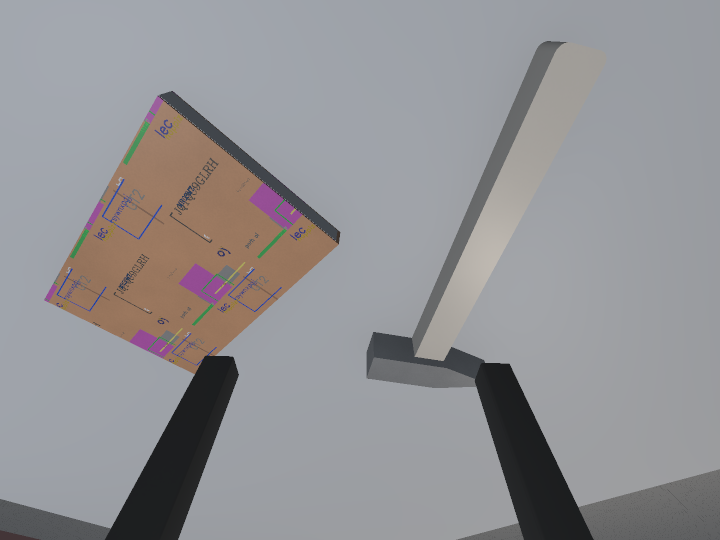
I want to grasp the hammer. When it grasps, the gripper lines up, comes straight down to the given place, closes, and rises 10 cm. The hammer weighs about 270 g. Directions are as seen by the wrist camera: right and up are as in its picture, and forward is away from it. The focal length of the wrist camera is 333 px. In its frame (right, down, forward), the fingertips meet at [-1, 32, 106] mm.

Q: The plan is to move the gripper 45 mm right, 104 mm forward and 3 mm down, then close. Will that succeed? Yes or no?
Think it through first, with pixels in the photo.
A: Open fingertips: [369, 324] and [491, 327]
Their height above the table: 8 mm
Way in: clear.
The fingers overlap it by 9 mm from their tips.
Width at the pads: 19 mm
Once gripped, the pads press on it about 5° from head-on.
Weight: about 270 g
Center of mass: [424, 350], 21 mm horizontally from the middle of where it's gripped
The pads can hold that.
Answer: Yes

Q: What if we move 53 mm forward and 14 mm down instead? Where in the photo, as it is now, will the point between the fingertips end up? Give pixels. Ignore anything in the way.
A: [358, 366]

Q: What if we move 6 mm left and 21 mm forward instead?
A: [342, 353]
